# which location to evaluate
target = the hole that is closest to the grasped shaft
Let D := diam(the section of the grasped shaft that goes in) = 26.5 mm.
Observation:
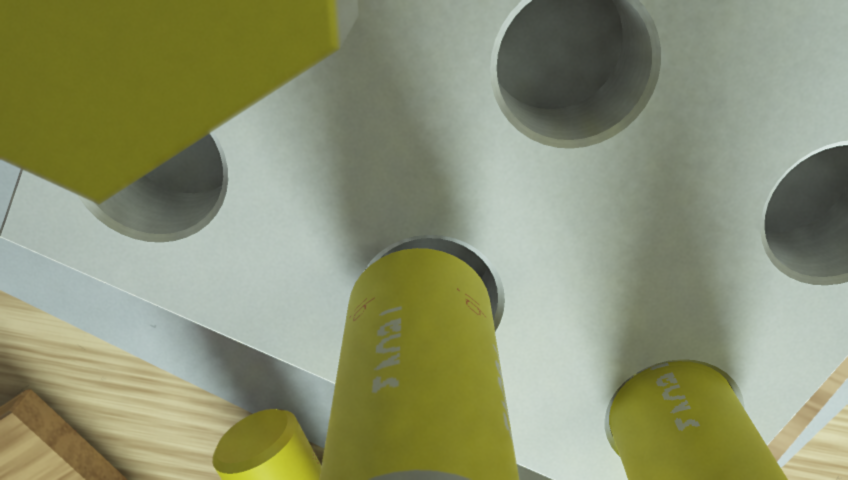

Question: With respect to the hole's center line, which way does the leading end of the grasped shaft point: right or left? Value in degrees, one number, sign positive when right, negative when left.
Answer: 0

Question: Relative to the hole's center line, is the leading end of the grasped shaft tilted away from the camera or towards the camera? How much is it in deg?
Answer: towards, 1°

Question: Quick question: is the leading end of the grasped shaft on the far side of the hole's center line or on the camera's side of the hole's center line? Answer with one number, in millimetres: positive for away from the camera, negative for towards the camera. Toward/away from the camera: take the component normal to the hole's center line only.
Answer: -2.2

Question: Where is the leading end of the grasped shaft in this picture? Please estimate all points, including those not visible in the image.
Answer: (419, 306)

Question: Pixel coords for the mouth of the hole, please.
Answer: (430, 302)

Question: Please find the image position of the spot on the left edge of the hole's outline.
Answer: (362, 302)

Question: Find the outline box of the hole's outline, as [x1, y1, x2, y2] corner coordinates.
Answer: [362, 241, 498, 360]

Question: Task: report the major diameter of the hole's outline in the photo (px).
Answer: 136 px

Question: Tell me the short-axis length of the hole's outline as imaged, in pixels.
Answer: 119 px

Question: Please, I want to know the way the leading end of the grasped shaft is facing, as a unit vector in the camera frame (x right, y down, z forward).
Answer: [-0.01, -0.43, 0.90]

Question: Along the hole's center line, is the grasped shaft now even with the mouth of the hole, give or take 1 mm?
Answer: no

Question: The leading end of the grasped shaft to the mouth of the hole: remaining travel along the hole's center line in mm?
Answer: 5.5 mm

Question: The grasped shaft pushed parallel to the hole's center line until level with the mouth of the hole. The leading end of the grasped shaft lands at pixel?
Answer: (419, 292)

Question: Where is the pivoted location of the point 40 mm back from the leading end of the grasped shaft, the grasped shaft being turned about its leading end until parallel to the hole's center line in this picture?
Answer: (416, 445)
